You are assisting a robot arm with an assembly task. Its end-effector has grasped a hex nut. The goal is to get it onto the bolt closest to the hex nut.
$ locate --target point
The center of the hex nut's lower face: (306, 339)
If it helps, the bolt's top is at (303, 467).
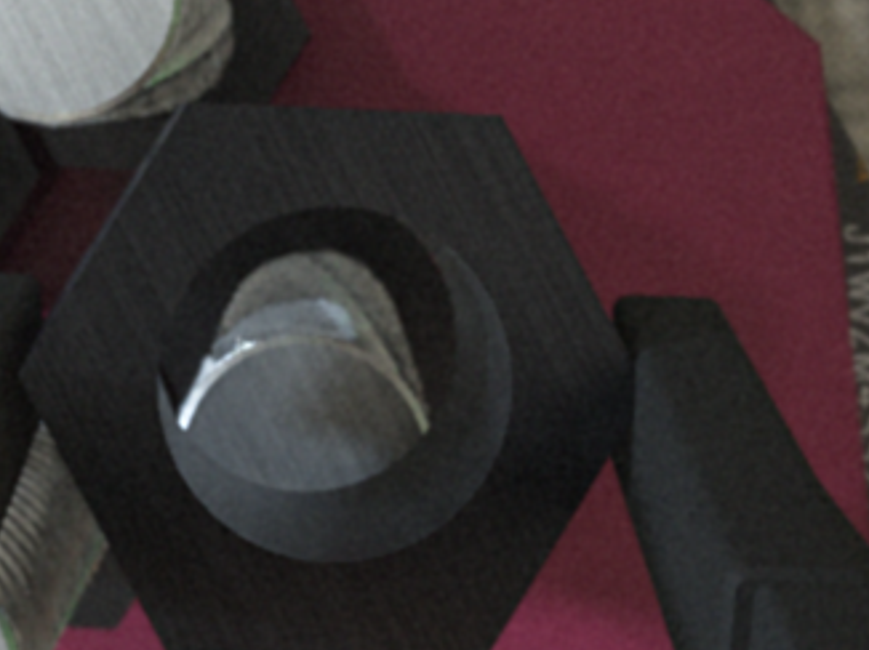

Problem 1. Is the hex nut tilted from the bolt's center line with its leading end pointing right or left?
Left
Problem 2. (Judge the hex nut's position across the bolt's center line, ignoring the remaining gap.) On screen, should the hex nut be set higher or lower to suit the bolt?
lower
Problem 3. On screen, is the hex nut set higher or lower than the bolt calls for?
higher
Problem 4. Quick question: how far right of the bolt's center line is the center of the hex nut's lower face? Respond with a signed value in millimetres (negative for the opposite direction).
0.4
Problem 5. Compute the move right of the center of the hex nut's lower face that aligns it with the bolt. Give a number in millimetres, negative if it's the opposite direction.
-0.4
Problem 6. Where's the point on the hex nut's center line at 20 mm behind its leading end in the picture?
(335, 382)
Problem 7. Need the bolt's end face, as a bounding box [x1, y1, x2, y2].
[180, 344, 427, 591]
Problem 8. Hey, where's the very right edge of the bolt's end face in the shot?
(427, 469)
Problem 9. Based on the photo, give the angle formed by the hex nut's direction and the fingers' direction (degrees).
17°
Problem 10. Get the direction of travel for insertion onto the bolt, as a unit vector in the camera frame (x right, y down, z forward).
[0.07, 0.02, 1.00]
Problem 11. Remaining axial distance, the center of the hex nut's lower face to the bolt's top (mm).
Hard to tell from nearly end-on: about 1 to 17 mm. A side view would settle it.
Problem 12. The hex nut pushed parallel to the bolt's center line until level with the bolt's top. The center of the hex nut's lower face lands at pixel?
(308, 325)
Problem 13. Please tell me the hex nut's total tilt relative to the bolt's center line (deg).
6°
